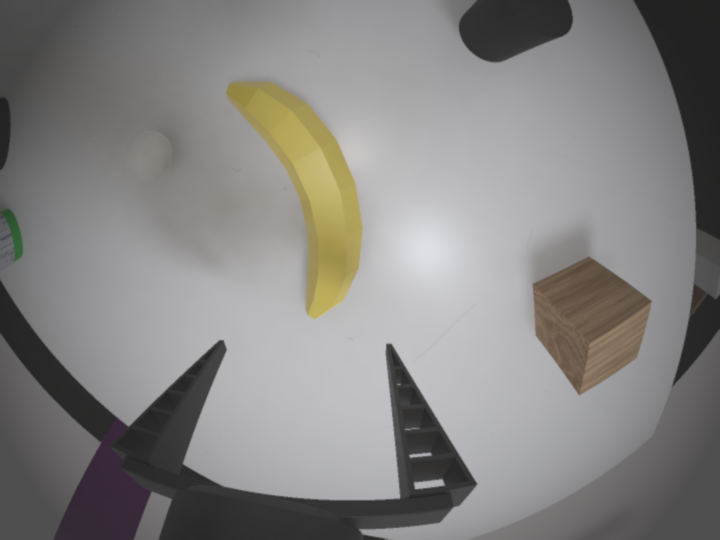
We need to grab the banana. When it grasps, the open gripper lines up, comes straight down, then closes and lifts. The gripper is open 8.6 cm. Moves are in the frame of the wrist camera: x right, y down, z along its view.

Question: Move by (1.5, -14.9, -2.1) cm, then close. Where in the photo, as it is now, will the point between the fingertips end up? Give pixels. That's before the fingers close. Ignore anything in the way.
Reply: (330, 58)

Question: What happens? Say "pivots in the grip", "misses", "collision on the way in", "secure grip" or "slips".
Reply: misses

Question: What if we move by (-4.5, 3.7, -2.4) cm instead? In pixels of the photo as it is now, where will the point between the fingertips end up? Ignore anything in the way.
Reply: (211, 423)

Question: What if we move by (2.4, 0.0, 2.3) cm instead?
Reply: (350, 339)

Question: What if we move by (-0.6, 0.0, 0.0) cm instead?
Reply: (290, 348)

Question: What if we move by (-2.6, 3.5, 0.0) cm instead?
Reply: (259, 405)
